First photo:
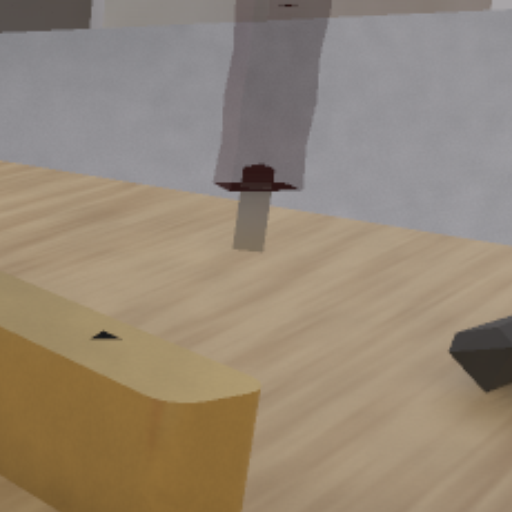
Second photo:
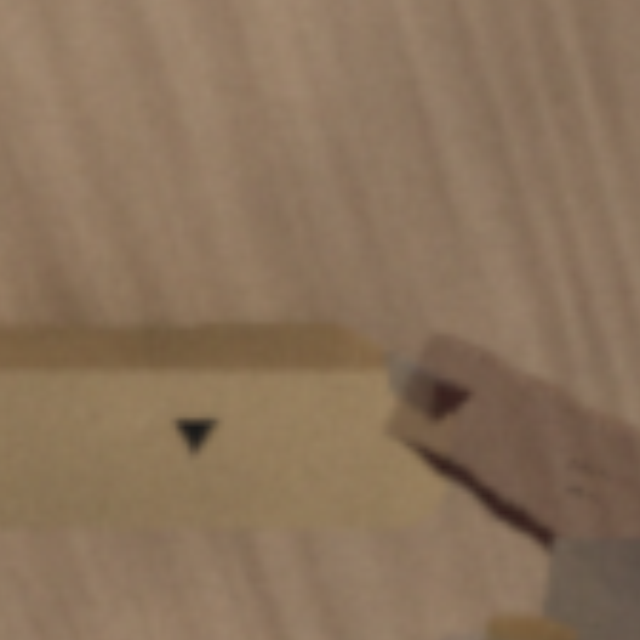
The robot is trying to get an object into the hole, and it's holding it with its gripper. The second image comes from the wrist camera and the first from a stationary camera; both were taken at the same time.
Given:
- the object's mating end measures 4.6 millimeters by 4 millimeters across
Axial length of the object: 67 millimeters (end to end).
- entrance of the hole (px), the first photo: (105, 336)
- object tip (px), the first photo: (248, 249)
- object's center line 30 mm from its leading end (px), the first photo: (277, 42)
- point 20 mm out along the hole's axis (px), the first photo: (118, 213)
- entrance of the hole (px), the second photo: (195, 432)
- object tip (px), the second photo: (398, 368)
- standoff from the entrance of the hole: 16.9 mm
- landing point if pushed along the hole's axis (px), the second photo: (341, 333)
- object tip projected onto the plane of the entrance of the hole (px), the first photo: (233, 355)

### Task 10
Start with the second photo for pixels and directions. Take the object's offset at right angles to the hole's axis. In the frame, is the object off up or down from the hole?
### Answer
up

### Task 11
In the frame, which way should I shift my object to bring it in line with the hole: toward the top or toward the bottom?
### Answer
bottom

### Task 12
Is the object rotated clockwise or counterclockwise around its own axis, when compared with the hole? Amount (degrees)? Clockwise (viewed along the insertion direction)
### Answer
Hard to tell from this view: somewhere between 29° clockwise and 1° clockwise. A closer look or another angle would help.

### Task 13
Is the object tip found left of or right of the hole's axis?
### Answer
right

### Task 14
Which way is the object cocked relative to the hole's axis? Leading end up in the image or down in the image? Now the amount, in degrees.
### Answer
0°
